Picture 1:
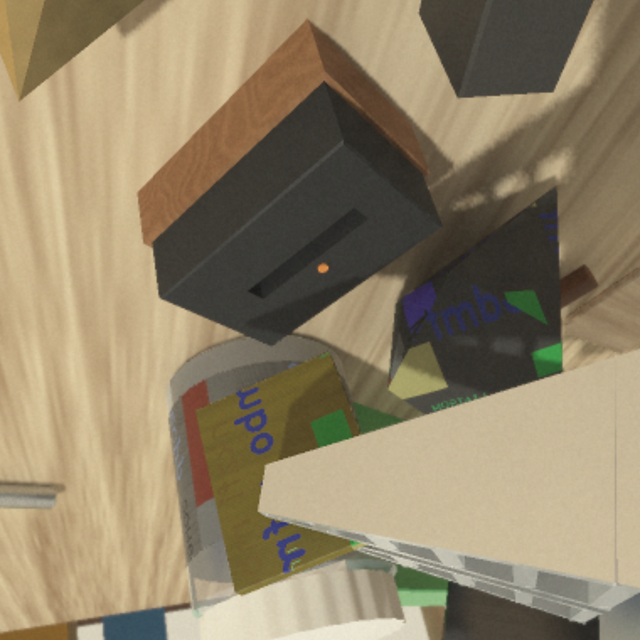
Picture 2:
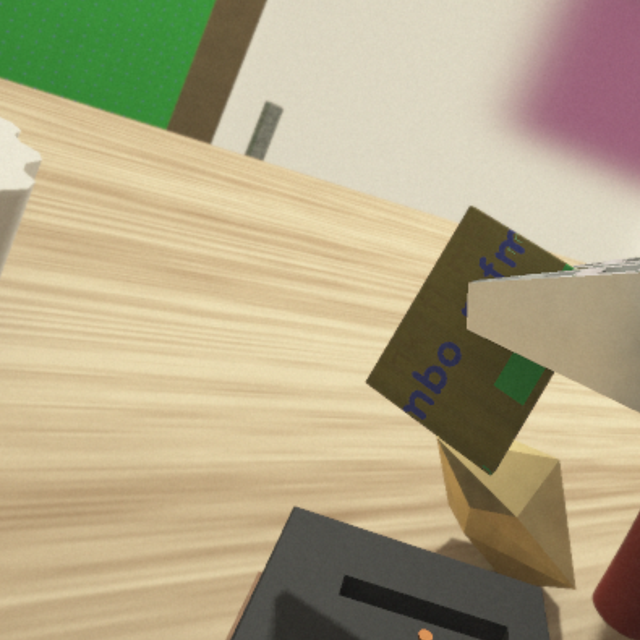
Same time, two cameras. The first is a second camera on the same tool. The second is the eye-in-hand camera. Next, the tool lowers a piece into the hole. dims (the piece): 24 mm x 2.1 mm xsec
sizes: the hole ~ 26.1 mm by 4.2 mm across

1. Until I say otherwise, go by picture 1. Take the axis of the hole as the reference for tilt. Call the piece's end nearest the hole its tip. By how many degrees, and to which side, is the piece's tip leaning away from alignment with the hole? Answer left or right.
4 degrees, left

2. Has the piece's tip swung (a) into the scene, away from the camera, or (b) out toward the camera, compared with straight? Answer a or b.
a

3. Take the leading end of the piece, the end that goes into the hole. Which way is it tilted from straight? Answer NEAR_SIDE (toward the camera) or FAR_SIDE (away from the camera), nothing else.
FAR_SIDE

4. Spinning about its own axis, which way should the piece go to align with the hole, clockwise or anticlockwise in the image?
It should go anticlockwise.

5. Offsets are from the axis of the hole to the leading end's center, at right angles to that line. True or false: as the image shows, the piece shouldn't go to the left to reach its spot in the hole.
True

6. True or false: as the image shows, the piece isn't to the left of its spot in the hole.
False
